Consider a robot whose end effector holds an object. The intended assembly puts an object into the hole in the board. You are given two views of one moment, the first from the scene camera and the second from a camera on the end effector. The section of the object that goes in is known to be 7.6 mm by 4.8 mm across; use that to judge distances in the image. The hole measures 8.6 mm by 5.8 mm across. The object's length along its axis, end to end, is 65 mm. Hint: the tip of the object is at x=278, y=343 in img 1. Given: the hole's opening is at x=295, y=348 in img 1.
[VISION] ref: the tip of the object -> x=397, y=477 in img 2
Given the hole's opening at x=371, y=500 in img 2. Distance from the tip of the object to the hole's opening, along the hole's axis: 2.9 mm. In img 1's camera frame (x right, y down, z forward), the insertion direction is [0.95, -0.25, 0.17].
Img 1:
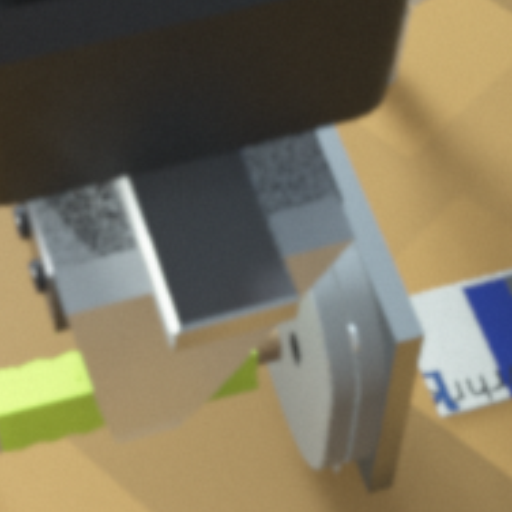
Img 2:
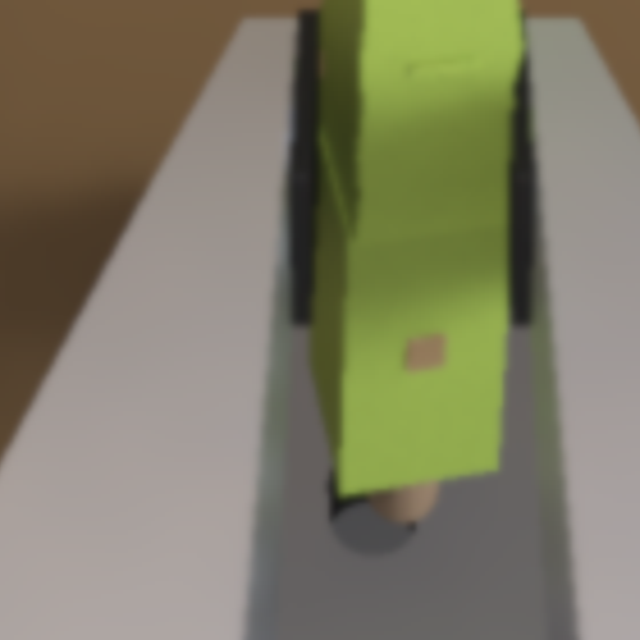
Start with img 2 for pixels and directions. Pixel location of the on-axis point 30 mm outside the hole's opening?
x=374, y=145

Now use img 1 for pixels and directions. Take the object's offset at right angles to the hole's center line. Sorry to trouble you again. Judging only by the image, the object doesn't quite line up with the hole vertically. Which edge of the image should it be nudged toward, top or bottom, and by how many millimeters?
Bottom, 1.9 mm

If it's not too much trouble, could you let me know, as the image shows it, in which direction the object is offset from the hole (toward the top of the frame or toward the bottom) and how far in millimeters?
Toward the top of the frame, 1.9 mm

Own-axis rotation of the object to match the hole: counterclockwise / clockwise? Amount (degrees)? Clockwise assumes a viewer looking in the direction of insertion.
Clockwise, 7.2°

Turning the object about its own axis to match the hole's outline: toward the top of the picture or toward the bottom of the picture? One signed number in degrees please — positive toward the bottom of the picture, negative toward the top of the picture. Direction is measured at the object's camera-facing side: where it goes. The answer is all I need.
+7.2

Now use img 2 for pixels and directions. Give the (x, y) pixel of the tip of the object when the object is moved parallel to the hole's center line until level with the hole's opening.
x=397, y=510

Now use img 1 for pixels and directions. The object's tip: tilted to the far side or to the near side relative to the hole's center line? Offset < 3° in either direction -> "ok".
ok

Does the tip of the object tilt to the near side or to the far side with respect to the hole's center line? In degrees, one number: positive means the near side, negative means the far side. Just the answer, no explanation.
+1.4

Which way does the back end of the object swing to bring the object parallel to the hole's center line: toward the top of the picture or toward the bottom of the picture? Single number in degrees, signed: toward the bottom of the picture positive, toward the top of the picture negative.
+0.8

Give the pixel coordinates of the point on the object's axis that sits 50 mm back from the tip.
x=21, y=408

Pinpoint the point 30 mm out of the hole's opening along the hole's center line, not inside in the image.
x=143, y=389

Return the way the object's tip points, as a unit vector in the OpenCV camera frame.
[0.96, -0.24, 0.15]

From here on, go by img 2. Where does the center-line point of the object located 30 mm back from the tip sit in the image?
x=412, y=111

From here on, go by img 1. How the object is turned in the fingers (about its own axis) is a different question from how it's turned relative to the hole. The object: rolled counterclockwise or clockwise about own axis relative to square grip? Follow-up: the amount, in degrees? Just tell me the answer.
Counterclockwise, 12.9°

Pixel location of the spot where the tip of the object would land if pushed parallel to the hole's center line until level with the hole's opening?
x=292, y=339

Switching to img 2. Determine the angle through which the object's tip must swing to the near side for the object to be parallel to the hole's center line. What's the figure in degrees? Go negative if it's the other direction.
-1.0
